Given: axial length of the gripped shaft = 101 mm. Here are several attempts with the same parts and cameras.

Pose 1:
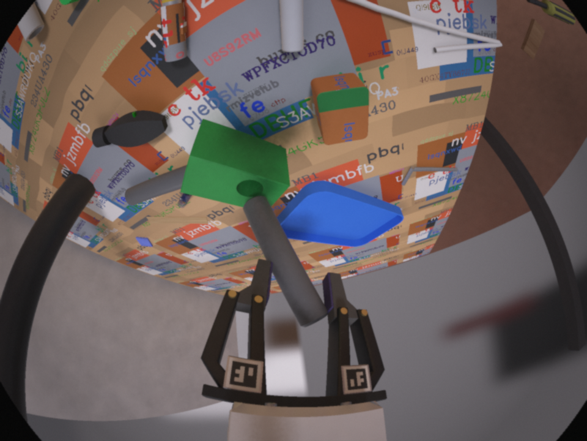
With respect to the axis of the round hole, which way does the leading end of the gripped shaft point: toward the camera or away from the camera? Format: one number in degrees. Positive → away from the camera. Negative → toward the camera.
-1.0
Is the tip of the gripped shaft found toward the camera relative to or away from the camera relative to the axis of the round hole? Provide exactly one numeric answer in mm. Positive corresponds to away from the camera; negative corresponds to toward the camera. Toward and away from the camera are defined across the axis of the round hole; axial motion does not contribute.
+9
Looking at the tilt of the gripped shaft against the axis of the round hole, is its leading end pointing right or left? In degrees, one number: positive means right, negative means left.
-21.9
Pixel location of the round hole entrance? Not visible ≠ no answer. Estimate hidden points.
[249, 188]
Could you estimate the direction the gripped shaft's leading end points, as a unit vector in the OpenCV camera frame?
[-0.47, -0.80, 0.37]

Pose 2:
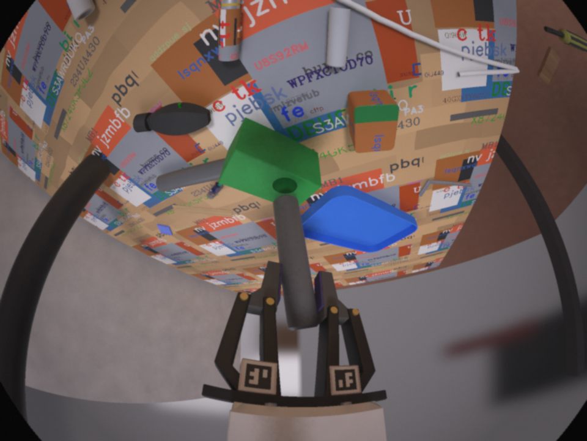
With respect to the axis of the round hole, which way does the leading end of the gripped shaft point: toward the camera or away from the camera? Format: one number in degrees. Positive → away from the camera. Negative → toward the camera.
-1.3
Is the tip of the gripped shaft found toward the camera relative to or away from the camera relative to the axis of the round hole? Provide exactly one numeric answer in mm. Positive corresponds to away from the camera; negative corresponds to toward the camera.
+3
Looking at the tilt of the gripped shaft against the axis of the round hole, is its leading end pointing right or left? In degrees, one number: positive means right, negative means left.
-7.7
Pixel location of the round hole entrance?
[284, 185]
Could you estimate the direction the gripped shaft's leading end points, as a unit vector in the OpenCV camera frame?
[-0.15, -0.86, 0.50]

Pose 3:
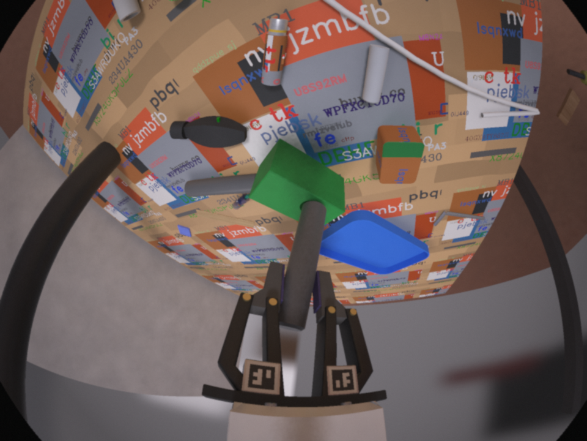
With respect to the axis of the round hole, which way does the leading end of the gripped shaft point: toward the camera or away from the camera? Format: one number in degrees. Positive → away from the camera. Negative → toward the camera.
+1.9
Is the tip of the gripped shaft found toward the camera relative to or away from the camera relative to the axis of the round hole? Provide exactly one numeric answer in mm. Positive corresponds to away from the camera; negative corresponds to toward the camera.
-10
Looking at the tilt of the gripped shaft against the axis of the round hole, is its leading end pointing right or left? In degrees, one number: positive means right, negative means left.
+5.5
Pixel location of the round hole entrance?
[311, 208]
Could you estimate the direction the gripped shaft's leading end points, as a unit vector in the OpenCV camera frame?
[0.20, -0.78, 0.59]

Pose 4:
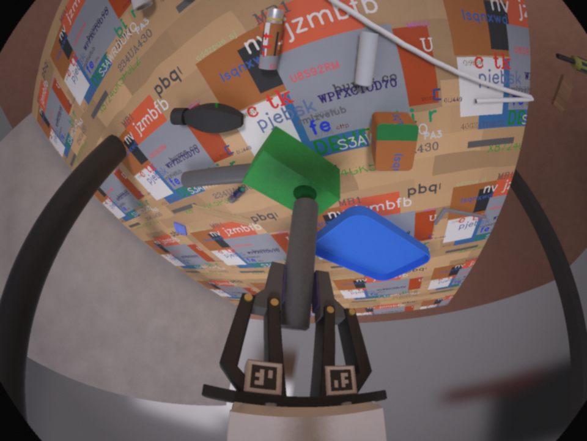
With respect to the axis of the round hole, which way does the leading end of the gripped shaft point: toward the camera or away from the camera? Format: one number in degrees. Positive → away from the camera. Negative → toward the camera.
-6.1
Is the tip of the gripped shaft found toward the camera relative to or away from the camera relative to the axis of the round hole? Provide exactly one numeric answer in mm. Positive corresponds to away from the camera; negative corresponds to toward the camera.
-1
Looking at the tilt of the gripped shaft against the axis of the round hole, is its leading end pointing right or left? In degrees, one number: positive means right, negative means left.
-2.6
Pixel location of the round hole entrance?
[304, 194]
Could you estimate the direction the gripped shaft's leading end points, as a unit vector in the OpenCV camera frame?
[0.10, -0.83, 0.55]

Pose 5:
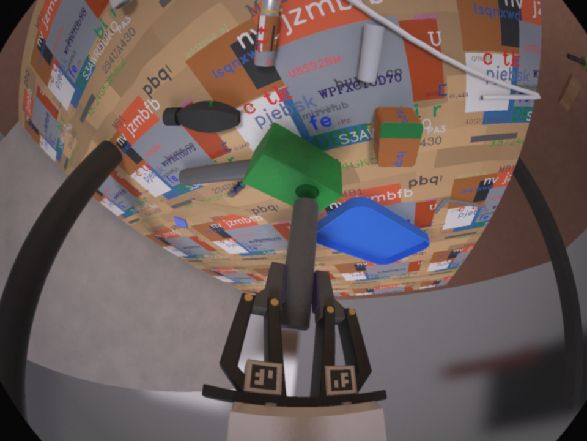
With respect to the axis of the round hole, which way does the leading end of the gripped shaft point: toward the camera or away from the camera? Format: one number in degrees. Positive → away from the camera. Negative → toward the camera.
0.0
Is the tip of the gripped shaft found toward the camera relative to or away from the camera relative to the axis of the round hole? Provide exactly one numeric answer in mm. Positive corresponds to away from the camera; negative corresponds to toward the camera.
0
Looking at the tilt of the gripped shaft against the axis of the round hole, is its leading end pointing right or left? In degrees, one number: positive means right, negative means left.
0.0
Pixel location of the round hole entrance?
[307, 192]
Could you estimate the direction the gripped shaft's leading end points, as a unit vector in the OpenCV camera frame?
[0.10, -0.83, 0.55]

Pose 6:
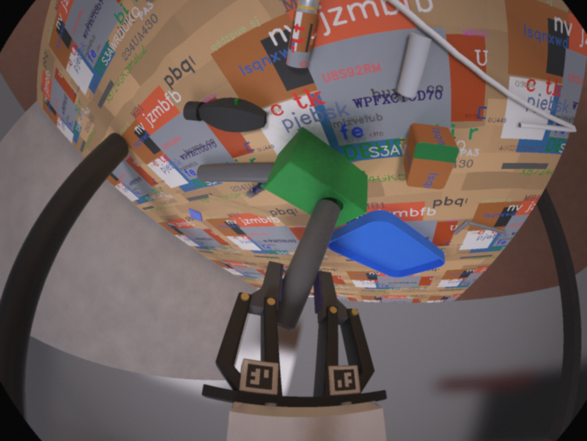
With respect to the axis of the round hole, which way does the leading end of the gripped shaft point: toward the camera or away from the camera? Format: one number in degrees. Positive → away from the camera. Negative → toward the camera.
-1.8
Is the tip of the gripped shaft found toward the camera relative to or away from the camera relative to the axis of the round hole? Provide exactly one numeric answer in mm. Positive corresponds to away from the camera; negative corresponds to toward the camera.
-2
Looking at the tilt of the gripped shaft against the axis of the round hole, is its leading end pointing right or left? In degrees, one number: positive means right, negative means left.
+9.7
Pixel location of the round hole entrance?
[330, 205]
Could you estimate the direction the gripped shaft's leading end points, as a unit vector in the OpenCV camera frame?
[0.38, -0.80, 0.46]

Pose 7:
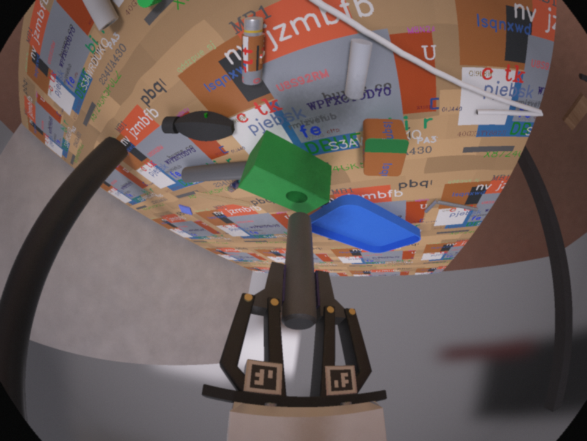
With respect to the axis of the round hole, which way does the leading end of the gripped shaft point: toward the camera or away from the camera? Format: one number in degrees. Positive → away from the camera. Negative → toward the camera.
+27.9
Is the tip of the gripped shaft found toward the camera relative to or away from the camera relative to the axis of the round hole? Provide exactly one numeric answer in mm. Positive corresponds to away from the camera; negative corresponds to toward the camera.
+1
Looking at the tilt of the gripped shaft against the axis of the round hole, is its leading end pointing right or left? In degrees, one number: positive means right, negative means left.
-4.4
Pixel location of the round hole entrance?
[296, 197]
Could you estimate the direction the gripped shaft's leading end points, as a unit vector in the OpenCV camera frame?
[0.01, -0.59, 0.80]

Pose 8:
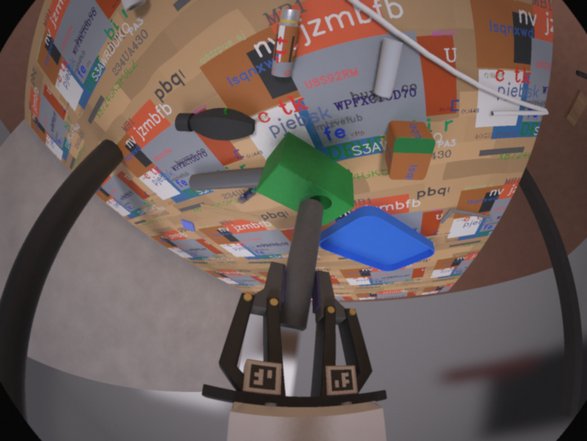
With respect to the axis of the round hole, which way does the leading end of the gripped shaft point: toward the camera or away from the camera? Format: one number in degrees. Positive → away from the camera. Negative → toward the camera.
+0.9
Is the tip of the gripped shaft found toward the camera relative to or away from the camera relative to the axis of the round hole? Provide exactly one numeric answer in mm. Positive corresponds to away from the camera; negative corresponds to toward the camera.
-6
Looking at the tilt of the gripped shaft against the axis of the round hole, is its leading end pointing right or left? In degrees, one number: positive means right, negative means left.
+2.4
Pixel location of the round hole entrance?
[320, 203]
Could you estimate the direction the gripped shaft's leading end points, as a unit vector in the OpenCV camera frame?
[0.16, -0.81, 0.56]
